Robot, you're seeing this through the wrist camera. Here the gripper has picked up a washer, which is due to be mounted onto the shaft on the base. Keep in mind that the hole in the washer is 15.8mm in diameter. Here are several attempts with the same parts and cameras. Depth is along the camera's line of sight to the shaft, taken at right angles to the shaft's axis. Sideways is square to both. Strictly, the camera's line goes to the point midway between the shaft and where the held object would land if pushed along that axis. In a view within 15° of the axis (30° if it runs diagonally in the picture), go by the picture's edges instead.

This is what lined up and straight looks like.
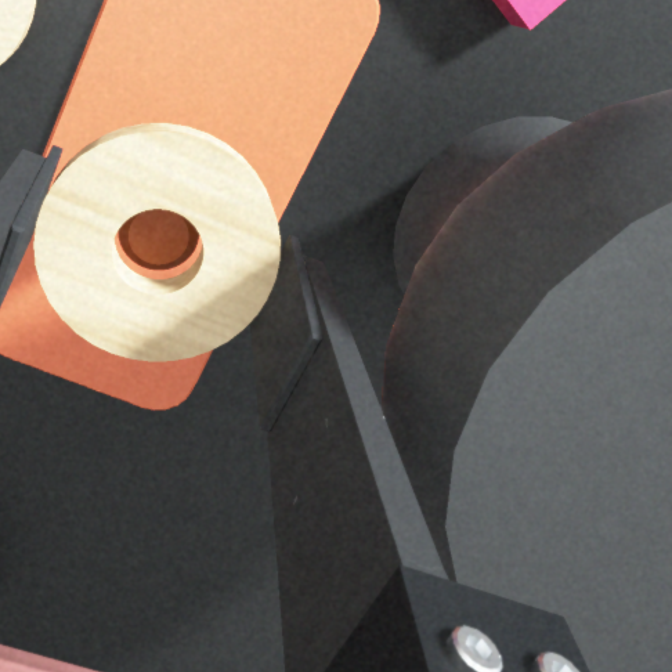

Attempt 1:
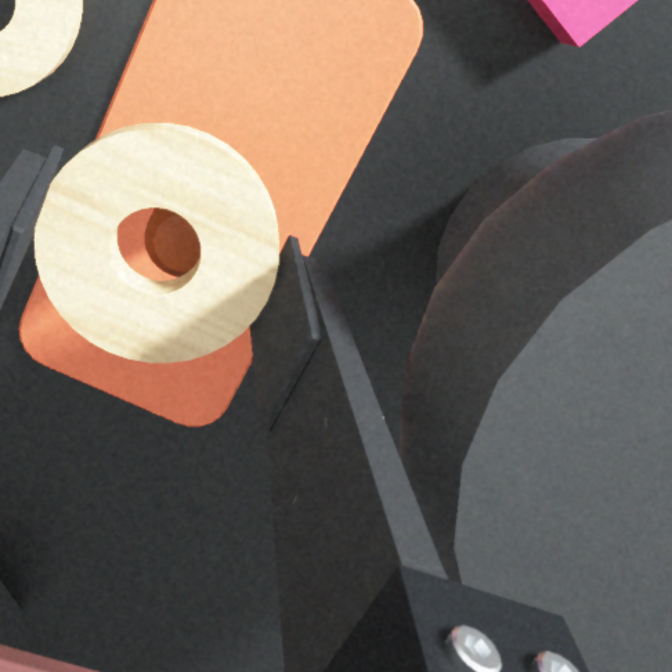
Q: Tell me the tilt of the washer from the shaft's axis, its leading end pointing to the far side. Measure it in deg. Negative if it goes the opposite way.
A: 0.0
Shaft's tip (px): (183,243)

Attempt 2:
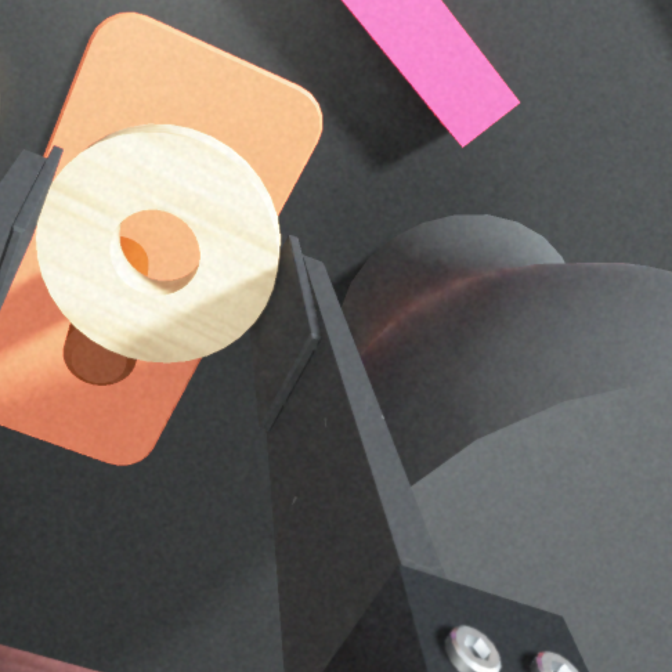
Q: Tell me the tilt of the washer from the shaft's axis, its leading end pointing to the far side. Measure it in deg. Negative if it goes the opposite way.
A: 3.3
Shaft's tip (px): (98,360)

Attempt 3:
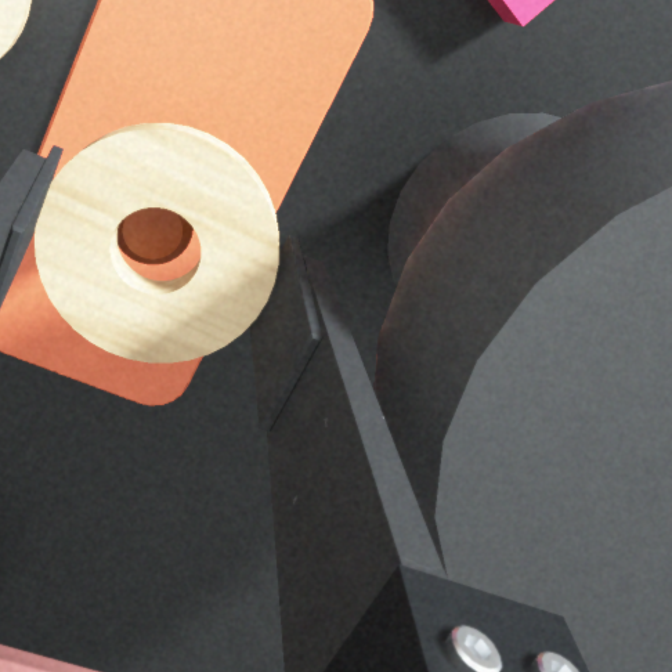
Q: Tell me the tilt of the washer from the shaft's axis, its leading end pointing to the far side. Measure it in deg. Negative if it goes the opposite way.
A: 2.3
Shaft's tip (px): (152,231)

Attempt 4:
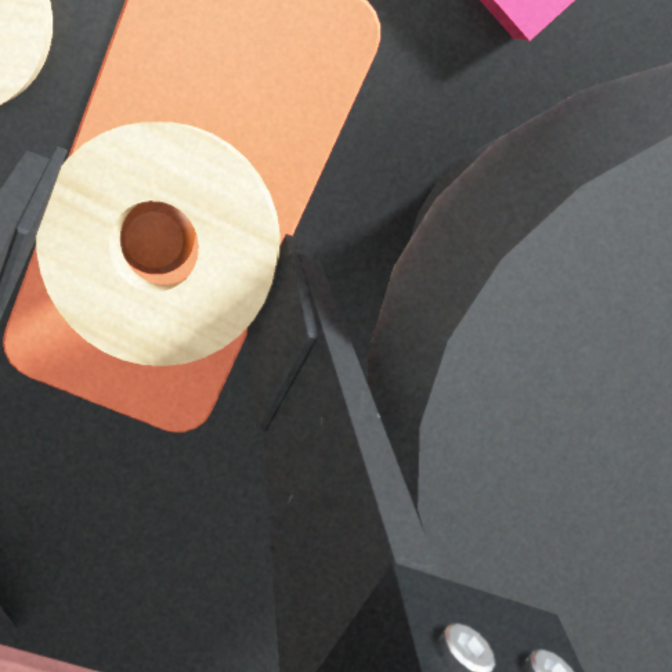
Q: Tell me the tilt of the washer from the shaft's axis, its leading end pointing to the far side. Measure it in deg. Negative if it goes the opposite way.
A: 4.2
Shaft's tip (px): (153,240)

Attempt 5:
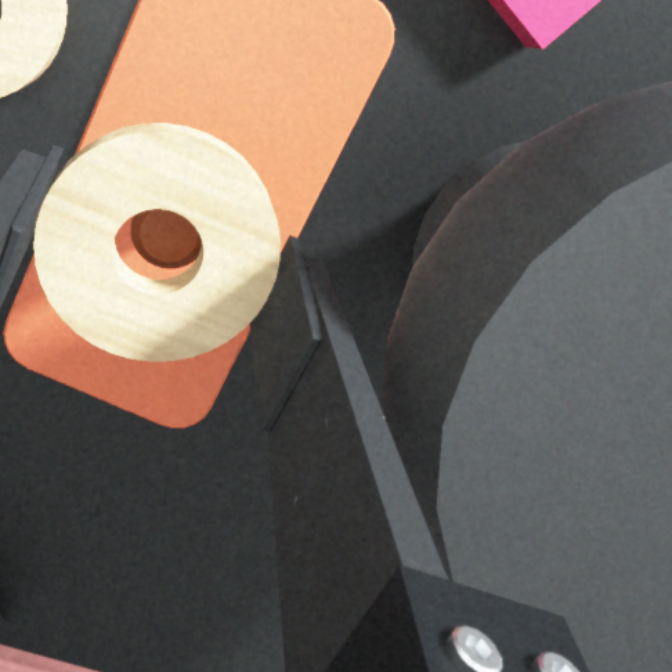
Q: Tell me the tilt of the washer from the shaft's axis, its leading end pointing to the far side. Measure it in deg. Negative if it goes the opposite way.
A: -3.6
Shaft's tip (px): (168,234)

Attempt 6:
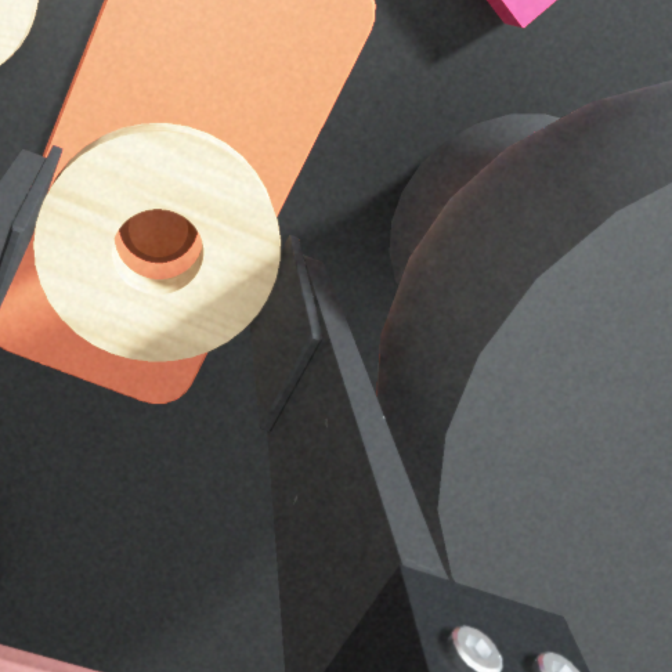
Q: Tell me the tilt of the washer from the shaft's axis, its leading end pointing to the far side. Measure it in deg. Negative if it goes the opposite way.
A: -0.2
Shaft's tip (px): (158,229)

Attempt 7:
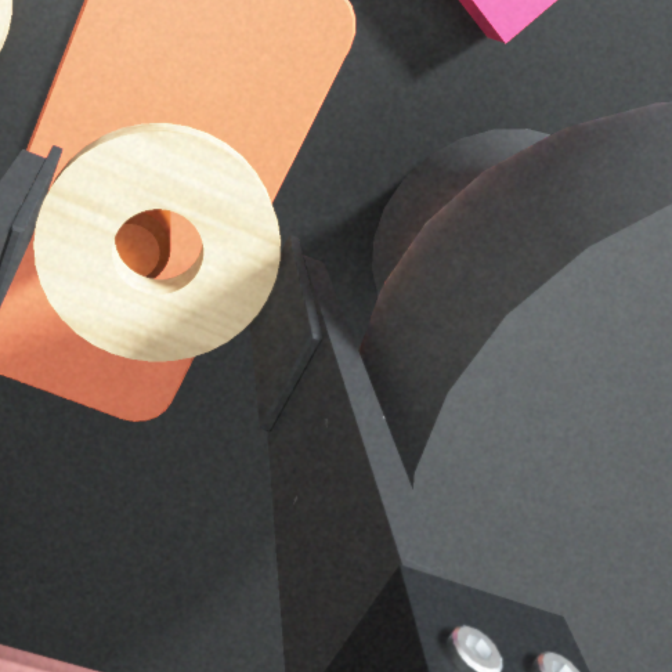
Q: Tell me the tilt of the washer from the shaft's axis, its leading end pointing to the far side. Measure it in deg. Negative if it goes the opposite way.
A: 0.0
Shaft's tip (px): (129,252)
